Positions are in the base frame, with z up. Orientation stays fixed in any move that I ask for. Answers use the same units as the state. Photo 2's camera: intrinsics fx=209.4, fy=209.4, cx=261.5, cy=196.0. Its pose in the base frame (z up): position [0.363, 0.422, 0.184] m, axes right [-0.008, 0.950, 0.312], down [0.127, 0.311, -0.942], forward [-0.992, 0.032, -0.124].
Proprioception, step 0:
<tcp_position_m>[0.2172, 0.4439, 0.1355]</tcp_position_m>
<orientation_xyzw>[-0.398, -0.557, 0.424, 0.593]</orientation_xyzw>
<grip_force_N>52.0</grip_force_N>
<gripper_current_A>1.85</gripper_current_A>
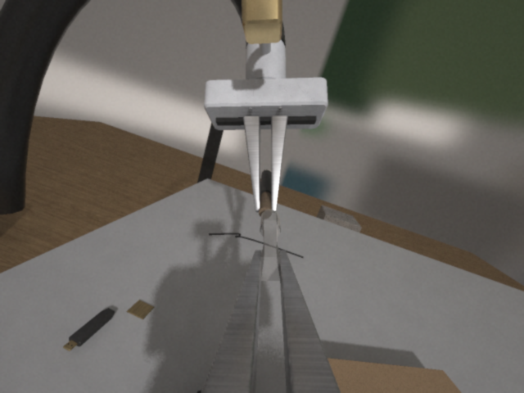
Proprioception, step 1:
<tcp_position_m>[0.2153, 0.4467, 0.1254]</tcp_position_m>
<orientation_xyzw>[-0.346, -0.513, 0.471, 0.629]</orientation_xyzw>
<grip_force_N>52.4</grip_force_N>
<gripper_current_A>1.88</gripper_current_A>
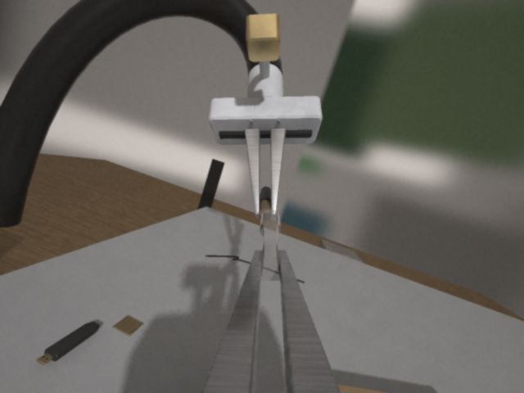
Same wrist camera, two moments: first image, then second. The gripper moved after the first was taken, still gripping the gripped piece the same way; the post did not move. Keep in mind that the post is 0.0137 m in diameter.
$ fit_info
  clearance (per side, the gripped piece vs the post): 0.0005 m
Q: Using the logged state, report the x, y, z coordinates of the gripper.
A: [0.2153, 0.4467, 0.1254]

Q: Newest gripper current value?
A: 1.88 A

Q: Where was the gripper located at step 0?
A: [0.2172, 0.4439, 0.1355]
